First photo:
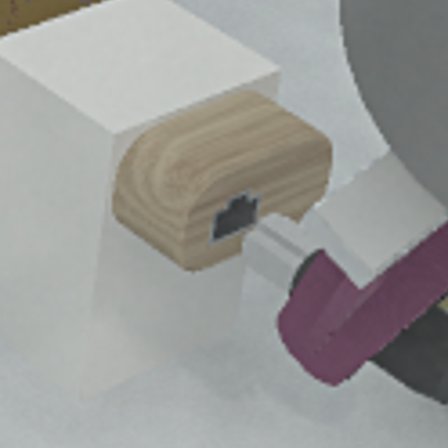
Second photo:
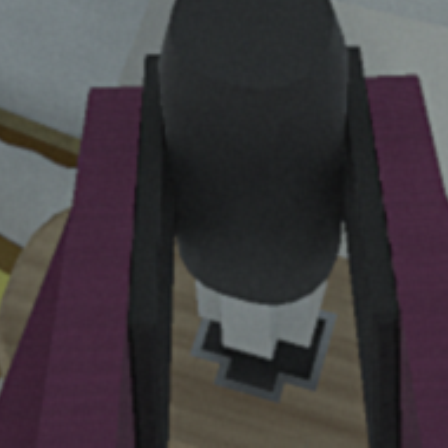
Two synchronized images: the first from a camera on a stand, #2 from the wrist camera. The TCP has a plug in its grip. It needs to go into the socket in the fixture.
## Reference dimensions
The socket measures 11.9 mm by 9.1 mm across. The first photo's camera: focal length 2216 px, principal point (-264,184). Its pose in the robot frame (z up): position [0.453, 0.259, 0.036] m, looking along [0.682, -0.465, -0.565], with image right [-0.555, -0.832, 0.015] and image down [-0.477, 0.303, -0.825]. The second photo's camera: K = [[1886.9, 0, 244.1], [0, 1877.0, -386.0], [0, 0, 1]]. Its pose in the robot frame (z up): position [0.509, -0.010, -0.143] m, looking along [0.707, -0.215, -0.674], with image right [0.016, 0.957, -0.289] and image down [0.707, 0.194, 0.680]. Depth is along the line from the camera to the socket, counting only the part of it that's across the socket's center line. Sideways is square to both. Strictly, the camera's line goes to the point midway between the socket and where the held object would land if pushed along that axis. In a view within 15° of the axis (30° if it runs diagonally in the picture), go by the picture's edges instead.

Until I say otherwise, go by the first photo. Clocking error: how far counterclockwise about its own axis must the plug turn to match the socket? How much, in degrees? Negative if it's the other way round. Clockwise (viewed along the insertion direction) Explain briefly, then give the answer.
Across its leading end, its midline runs from (258,255) to (265,219)
Matched to the socket, that would run from (258,255) to (265,219)
So it's rolled about 0°
Answer: 0
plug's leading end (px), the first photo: (262,237)
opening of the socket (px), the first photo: (235,219)
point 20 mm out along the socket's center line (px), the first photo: (306,268)
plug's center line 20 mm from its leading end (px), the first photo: (335,287)
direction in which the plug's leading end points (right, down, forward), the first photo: [-0.56, -0.47, 0.68]
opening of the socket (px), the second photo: (264,334)
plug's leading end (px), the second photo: (262,302)
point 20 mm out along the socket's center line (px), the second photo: (262,246)
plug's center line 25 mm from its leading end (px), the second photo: (258,182)
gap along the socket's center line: 7.7 mm
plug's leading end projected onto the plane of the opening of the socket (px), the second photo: (263,335)
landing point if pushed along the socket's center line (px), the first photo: (235,219)
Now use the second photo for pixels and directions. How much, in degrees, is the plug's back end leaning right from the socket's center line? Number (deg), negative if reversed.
-1
